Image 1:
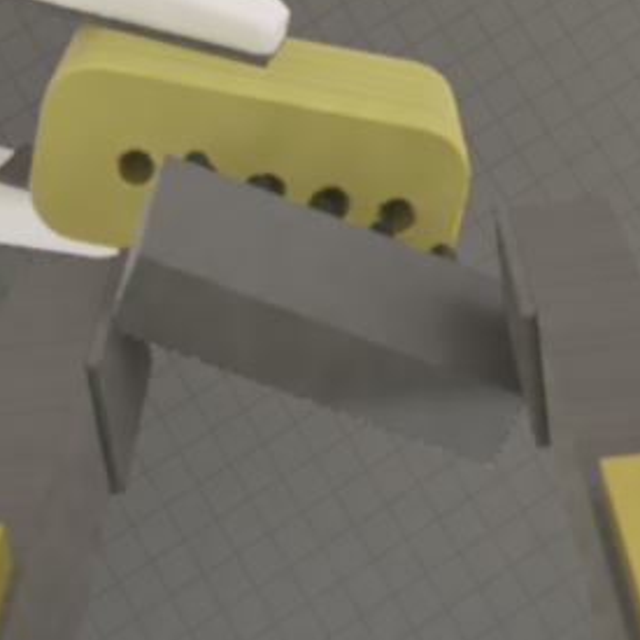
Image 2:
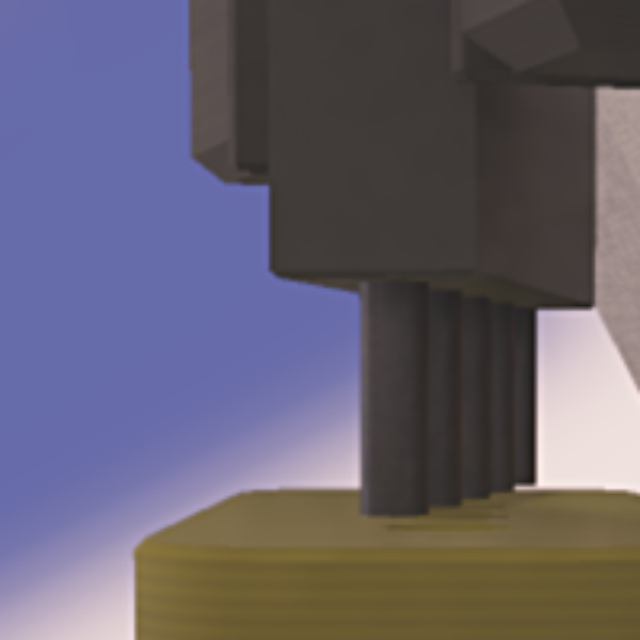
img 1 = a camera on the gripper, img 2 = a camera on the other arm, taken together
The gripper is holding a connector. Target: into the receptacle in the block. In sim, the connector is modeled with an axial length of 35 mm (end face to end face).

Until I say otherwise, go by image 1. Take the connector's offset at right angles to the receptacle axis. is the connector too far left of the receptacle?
no
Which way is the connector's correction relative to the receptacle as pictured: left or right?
Left
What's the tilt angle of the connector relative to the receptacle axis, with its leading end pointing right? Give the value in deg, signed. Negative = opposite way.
0.0
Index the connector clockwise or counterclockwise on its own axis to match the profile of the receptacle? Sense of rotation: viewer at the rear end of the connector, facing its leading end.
Counterclockwise
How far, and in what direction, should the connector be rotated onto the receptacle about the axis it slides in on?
10.9 degrees counterclockwise
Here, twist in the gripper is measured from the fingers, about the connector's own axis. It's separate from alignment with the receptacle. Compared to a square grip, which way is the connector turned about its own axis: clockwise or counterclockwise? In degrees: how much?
Clockwise, 29.8 degrees
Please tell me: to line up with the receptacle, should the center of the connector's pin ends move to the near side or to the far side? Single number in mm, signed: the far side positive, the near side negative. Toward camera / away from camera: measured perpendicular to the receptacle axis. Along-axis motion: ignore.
-1.5
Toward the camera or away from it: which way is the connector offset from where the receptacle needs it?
Away
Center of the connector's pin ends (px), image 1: [319, 209]
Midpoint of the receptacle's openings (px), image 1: [266, 194]
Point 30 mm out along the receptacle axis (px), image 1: [255, 321]
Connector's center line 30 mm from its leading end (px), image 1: [319, 338]
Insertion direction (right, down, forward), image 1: [0.02, -0.27, 0.96]
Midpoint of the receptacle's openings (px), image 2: [449, 507]
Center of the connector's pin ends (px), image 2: [460, 498]
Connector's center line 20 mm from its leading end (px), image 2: [459, 109]
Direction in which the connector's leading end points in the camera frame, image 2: [0.00, 1.00, 0.07]
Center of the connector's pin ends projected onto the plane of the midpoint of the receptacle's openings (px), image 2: [460, 500]
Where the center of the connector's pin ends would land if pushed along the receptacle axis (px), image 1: [319, 208]
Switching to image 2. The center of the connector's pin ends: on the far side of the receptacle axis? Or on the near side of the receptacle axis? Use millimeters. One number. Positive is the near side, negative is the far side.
-6.7
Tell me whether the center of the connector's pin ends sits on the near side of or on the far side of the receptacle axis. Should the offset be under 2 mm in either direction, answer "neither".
Far side
